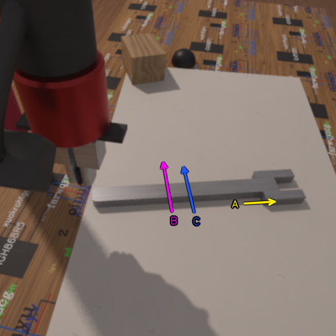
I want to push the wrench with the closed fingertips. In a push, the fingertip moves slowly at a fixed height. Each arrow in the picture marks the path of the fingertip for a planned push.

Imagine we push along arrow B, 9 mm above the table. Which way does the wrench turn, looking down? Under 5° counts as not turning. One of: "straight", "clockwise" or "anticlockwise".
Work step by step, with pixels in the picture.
The push goes from (171, 211) to (163, 162).
In the picture, it goes mostly up.
The center of mass is at (206, 191).
The push's line passes left of the center of mass.
Pushing up, left of the center of mass, turns it clockwise.
Answer: clockwise
